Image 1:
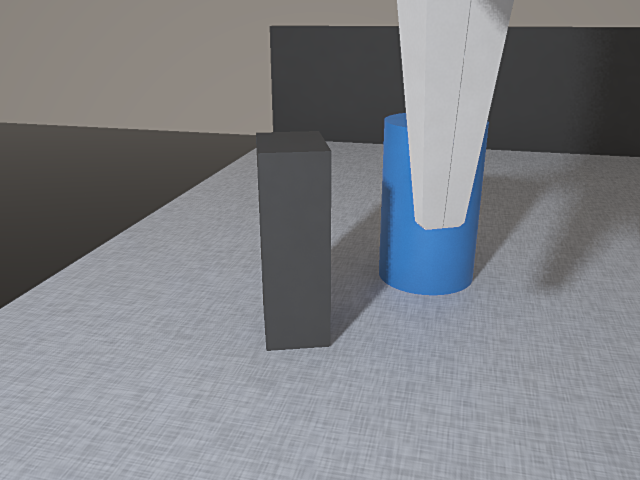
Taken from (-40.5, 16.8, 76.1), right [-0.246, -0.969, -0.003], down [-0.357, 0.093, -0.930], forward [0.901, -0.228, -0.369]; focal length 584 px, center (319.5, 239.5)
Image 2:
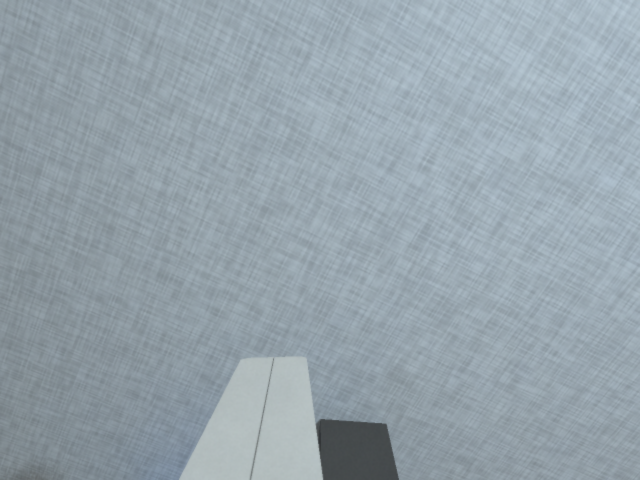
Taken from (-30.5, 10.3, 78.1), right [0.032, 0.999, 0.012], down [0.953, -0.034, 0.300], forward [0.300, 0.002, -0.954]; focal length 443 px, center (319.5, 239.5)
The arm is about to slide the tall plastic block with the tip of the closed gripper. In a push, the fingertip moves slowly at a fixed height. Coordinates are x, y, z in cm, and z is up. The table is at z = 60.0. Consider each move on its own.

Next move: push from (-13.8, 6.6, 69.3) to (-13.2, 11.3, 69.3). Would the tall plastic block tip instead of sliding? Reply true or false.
true

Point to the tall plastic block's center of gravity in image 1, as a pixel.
(293, 239)

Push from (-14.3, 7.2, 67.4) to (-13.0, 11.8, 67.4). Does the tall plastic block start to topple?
Yes.
